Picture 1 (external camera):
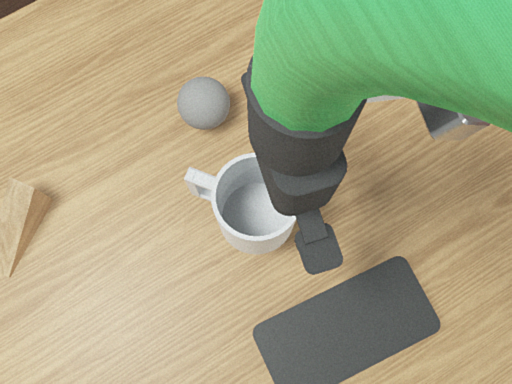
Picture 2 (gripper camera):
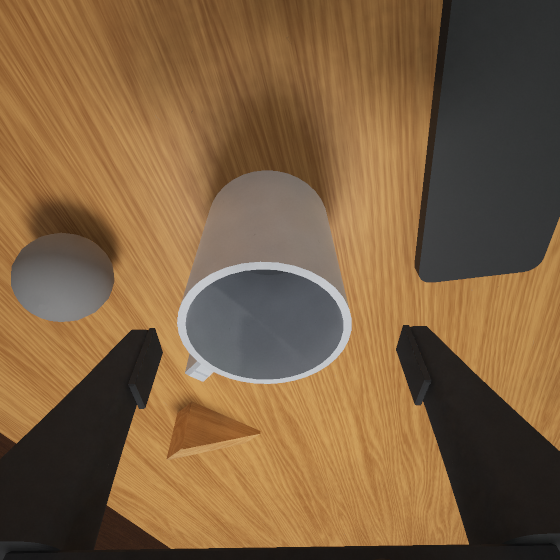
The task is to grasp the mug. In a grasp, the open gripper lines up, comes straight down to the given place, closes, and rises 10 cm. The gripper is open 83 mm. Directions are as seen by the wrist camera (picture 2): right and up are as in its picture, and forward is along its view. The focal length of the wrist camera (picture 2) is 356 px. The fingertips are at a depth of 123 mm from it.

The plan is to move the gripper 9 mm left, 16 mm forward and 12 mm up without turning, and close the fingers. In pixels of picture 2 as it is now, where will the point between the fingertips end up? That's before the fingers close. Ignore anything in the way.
(256, 301)

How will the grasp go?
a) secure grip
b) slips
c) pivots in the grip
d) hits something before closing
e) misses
e

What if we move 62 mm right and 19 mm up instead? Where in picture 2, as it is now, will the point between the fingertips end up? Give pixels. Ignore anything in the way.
(457, 282)

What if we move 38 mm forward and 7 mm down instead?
(279, 339)
